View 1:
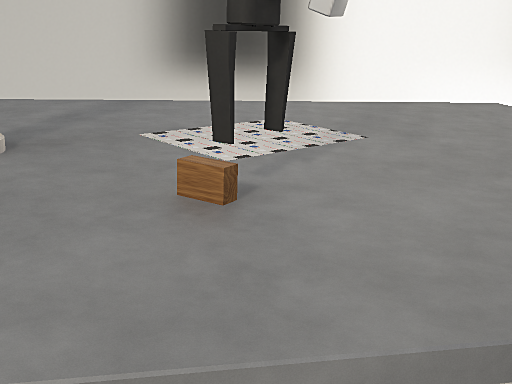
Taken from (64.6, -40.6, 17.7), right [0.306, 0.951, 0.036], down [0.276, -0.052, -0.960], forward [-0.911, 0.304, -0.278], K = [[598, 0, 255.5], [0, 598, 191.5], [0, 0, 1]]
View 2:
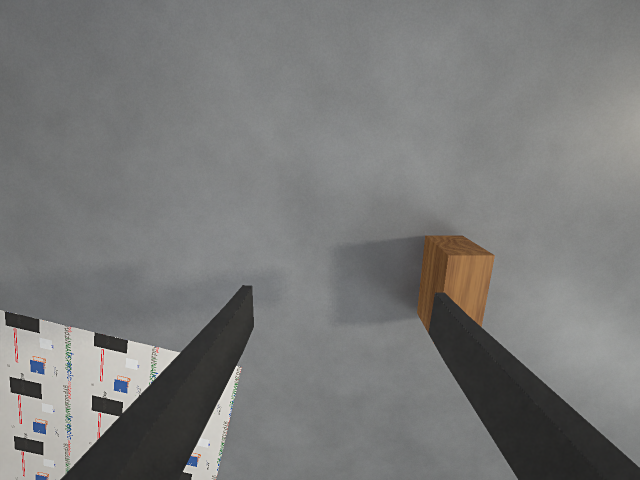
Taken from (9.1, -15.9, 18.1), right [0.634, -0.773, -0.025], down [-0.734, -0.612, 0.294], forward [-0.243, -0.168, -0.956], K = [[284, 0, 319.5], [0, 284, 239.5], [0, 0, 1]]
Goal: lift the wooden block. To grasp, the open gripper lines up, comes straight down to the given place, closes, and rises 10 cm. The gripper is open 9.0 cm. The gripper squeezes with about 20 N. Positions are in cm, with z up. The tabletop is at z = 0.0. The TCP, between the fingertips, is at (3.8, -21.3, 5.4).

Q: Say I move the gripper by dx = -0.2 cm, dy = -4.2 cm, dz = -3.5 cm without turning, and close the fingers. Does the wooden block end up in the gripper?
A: No
